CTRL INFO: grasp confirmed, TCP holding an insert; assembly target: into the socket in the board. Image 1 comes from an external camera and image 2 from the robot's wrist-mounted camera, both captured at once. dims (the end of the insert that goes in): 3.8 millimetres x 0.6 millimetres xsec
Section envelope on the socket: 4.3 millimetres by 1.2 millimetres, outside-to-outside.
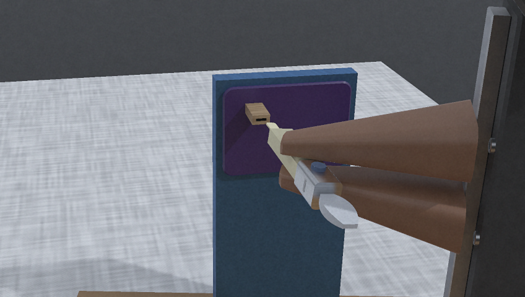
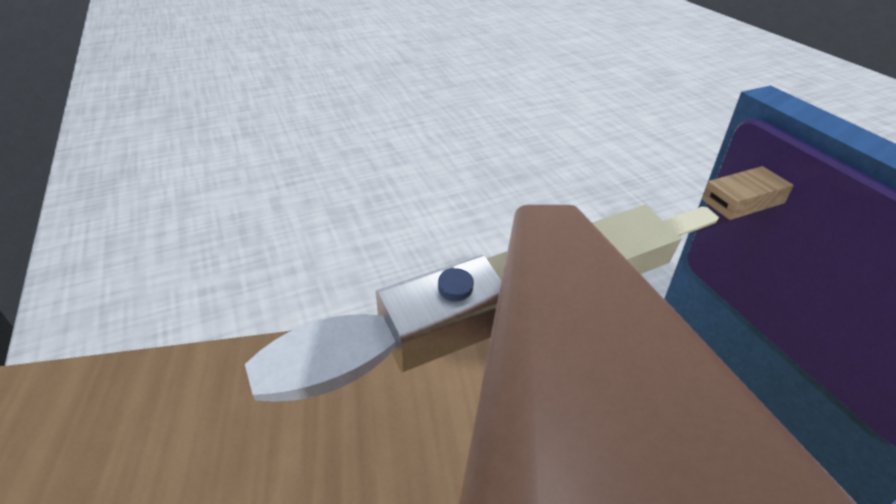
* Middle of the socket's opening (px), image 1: (261, 119)
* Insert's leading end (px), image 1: (270, 123)
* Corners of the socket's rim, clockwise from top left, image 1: (256, 118), (266, 118), (266, 120), (256, 121)
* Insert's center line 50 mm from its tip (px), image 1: (313, 179)
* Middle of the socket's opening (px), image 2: (718, 200)
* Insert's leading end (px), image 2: (712, 213)
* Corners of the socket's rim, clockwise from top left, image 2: (711, 191), (728, 203), (726, 209), (709, 196)
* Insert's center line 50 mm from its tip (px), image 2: (464, 303)
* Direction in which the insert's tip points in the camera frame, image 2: [0.90, -0.29, 0.32]
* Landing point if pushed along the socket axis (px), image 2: (729, 208)
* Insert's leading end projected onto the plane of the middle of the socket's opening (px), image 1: (267, 119)
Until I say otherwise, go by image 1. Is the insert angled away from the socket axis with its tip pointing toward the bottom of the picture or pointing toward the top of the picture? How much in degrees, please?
Up, 1°
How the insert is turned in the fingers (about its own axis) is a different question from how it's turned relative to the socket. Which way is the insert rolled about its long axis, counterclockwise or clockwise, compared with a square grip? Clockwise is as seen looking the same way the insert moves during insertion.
Clockwise
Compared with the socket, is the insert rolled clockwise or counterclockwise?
Clockwise
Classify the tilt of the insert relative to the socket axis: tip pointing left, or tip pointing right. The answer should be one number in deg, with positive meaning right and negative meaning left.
-3
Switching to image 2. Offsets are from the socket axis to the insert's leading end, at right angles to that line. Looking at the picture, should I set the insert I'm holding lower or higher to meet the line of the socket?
higher
